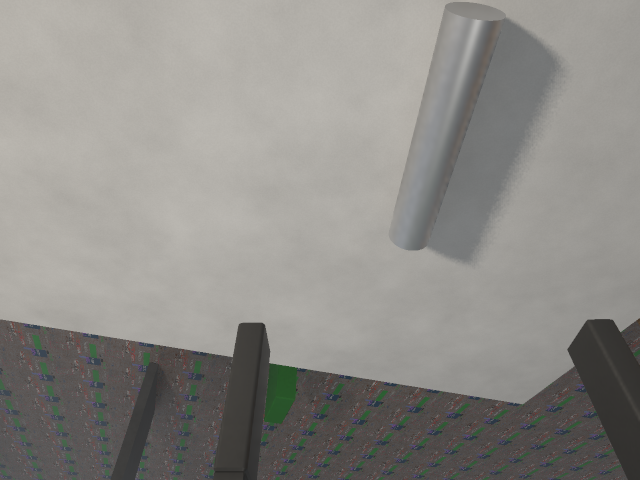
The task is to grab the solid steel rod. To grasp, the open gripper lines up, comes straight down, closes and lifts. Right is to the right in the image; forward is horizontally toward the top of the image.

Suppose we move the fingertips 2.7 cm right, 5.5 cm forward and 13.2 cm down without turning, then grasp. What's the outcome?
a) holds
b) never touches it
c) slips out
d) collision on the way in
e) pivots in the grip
e

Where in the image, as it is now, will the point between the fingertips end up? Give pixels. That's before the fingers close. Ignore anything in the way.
[453, 0]
